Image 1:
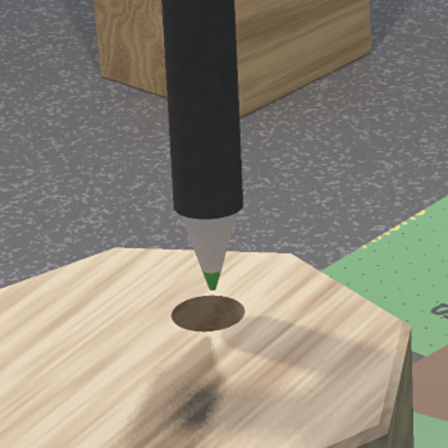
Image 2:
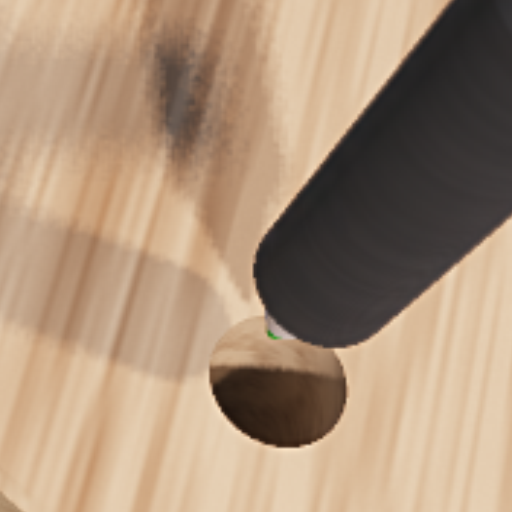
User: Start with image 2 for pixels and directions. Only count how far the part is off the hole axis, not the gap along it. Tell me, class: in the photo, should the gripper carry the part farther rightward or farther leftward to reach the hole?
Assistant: It should carry it farther rightward.

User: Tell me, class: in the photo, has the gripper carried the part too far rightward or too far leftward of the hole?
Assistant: It has carried it too far leftward.

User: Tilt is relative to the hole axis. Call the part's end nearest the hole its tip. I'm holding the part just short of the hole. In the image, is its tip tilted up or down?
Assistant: Up

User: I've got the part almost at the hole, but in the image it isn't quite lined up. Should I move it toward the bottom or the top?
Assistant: bottom
